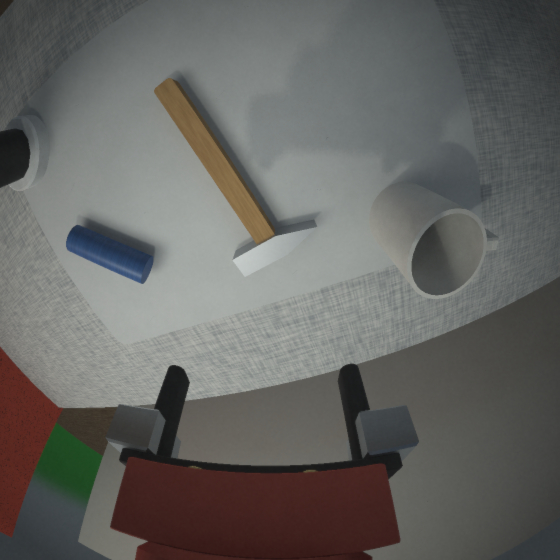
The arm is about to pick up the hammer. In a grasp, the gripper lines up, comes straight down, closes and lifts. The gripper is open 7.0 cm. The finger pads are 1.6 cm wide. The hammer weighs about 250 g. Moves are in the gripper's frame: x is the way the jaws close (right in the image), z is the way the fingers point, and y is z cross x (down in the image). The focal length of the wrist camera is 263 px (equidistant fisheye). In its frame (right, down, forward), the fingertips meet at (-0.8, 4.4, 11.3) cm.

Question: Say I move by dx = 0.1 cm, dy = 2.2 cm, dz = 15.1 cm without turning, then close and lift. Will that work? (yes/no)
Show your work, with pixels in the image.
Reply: Open fingertips: (235, 265) and (307, 263)
Their height above the table: 1.0 cm
Way in: clear.
The fingers overlap it by 1.1 cm from their tips.
They meet a corner or a slope.
That's too steep for friction to hold.
Answer: no
